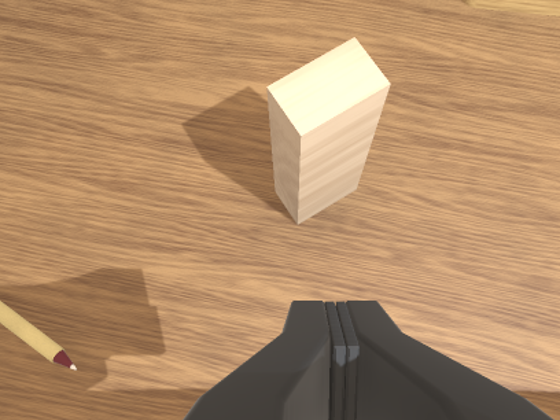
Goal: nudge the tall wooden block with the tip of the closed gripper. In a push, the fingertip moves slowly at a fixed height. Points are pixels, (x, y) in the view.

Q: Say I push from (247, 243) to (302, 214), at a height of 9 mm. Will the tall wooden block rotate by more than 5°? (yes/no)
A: yes

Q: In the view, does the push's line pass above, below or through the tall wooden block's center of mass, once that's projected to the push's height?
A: Below it

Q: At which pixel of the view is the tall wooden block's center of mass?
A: (320, 148)

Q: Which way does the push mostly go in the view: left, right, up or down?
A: right
